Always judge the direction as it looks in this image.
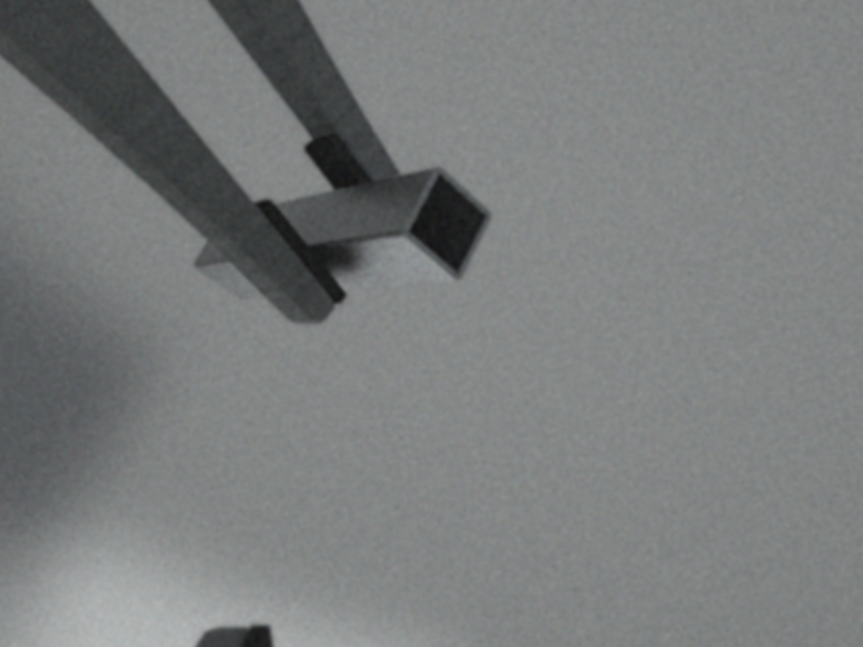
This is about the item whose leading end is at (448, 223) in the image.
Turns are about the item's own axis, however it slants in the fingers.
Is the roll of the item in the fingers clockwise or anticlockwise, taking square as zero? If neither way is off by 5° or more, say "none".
anticlockwise
